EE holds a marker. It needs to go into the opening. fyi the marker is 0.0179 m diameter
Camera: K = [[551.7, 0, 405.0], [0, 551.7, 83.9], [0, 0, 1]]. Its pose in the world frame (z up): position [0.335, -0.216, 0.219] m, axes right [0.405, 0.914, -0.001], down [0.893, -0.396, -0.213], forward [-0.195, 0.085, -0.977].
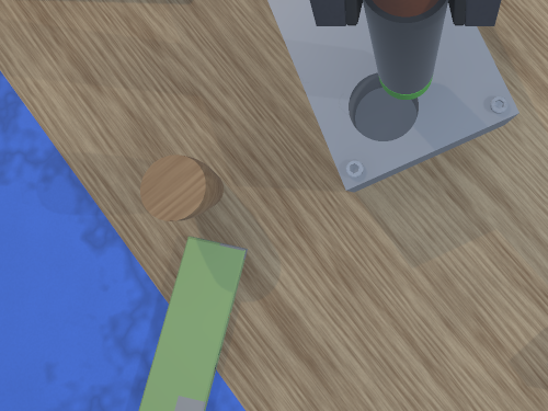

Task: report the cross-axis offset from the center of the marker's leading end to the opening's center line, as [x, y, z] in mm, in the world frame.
[5.2, -10.7, 0.0]

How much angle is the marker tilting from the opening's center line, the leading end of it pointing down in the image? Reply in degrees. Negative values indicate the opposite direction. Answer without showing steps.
0.0

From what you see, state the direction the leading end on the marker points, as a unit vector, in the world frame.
[0.00, 0.00, -1.00]

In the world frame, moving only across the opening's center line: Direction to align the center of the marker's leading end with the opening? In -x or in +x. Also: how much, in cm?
+x, 0.5 cm

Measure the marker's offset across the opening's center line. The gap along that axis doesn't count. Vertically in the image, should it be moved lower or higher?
Lower

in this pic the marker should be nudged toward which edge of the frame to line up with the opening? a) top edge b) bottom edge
b

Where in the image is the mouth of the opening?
x=383, y=106

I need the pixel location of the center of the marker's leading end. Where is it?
x=405, y=74

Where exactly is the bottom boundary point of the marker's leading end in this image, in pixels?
x=405, y=97

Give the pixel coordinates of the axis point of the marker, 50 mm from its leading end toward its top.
x=405, y=26

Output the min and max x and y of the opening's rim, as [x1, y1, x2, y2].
[348, 72, 418, 141]

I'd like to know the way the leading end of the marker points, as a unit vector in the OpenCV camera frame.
[0.00, 0.21, 0.98]

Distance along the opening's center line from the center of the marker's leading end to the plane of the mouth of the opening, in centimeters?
Can't tell exactly when looking along the axis: roughly 0.3 to 2.4 cm. A look from the side would settle it.

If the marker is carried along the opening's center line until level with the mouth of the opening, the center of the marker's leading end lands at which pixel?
x=405, y=80
